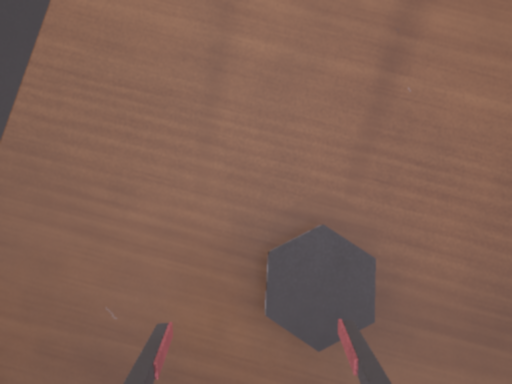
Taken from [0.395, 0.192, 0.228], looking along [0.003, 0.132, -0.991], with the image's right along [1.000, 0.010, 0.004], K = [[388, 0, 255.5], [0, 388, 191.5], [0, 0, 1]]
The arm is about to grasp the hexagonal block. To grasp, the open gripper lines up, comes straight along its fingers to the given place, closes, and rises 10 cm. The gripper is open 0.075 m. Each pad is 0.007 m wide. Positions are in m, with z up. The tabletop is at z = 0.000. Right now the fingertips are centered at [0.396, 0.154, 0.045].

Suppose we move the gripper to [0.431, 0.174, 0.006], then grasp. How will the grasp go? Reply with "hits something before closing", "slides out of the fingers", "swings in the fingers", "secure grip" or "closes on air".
secure grip
